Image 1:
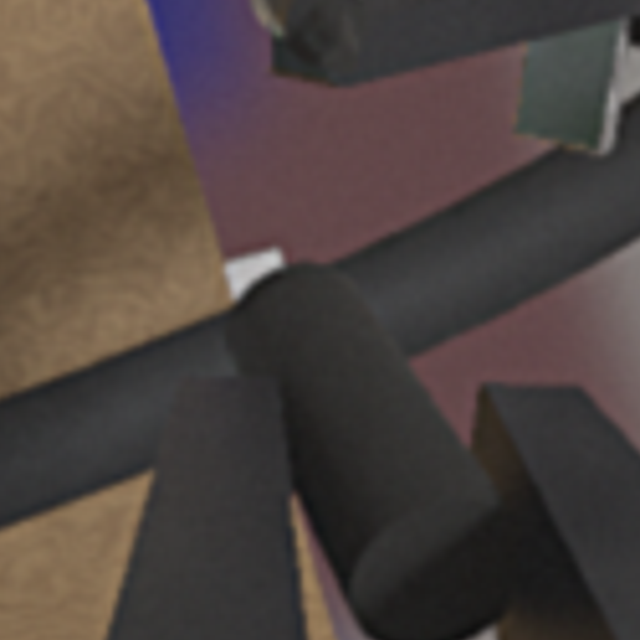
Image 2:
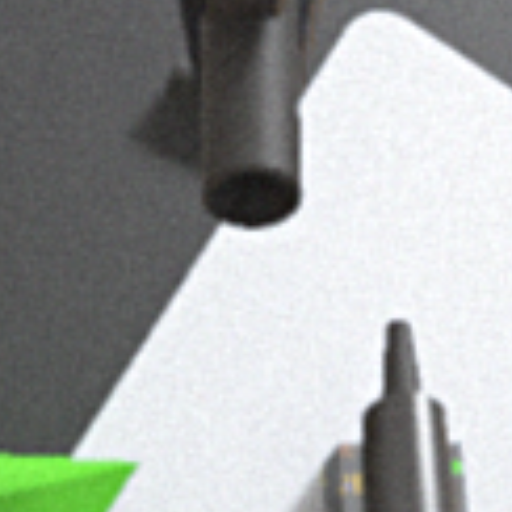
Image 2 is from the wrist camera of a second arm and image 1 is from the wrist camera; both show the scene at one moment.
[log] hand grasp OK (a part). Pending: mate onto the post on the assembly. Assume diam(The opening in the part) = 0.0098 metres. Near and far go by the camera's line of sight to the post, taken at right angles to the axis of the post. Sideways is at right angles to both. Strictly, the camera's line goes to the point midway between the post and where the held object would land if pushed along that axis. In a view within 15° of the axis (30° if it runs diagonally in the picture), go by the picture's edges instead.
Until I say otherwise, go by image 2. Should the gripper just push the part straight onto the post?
No. Tilt the part's rear end 9° away from the camera, pivoting on its leading end. Shift the part 15.1 mm right and 5.6 mm toward the camera. Then push it straight on.
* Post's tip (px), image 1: (343, 59)
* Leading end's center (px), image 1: (294, 326)
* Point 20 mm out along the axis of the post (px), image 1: (382, 134)
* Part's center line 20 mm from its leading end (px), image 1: (371, 460)
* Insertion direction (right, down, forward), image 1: [-0.07, -0.52, 0.85]
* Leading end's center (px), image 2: (252, 200)
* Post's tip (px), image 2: (397, 327)
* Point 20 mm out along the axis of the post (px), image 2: (388, 177)
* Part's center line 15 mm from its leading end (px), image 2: (250, 89)
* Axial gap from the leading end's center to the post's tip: 23.1 mm
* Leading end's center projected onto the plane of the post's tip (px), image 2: (252, 367)
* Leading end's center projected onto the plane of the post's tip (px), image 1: (266, 215)

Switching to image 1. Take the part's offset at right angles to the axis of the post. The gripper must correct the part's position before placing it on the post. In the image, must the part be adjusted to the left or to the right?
To the right

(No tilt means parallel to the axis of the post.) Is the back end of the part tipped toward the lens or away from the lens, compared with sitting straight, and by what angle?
Away from the lens, 4°

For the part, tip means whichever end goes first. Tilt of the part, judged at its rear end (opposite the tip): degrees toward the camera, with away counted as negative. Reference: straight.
-4°
